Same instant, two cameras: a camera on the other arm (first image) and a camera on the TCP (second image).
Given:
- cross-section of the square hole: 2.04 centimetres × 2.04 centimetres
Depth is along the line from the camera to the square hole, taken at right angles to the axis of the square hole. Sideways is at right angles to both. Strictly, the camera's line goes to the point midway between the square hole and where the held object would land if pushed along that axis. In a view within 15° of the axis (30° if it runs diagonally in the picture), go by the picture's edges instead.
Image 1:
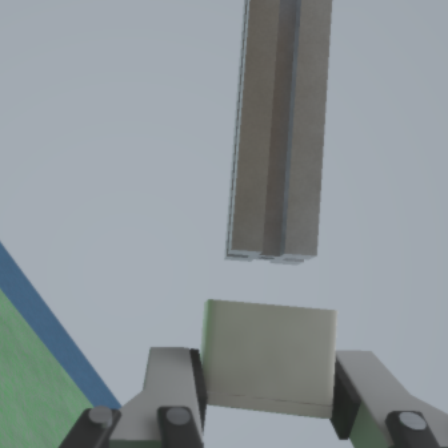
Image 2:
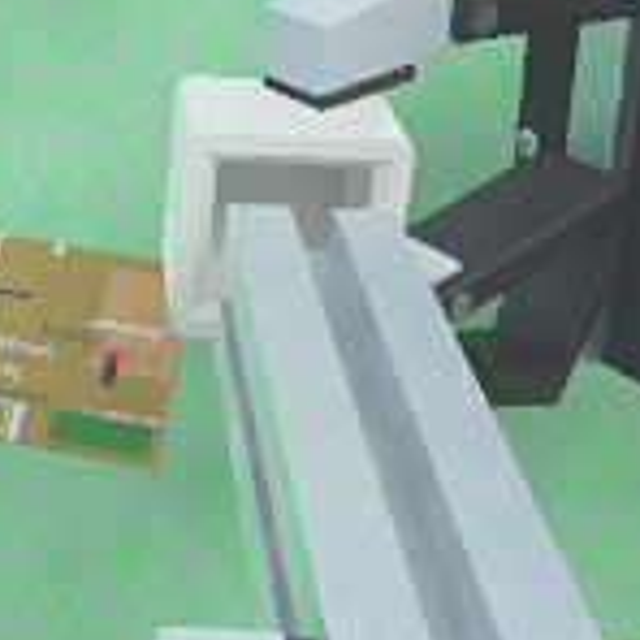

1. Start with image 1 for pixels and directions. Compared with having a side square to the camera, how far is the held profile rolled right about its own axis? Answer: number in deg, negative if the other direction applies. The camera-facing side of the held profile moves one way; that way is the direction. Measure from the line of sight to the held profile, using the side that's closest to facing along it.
+9
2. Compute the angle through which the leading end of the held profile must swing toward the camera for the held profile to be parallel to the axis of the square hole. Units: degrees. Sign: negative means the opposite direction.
0
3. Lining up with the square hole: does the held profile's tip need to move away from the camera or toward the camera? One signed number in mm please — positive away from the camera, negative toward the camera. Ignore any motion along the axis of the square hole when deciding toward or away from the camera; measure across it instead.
0.0
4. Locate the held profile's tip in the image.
[266, 258]
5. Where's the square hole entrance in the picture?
[263, 306]
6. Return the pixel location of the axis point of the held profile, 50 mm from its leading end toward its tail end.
[278, 74]
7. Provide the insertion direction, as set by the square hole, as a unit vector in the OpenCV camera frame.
[-0.09, 0.99, -0.08]
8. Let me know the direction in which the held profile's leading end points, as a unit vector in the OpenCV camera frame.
[-0.09, 0.99, -0.08]
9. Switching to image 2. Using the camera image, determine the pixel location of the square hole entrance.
[289, 242]
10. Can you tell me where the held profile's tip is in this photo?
[301, 282]
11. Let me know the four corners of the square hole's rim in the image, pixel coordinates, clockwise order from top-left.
[218, 165], [378, 172], [356, 315], [204, 308]
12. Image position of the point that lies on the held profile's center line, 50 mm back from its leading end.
[370, 508]
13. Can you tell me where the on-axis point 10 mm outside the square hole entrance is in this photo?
[298, 274]
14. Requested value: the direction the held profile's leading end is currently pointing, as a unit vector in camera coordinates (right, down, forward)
[0.04, -0.46, 0.89]
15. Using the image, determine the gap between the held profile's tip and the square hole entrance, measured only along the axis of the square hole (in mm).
12.6 mm
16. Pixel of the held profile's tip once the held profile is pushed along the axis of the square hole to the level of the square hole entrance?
[289, 242]
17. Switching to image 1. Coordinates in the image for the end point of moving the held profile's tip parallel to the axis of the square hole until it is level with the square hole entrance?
[263, 306]
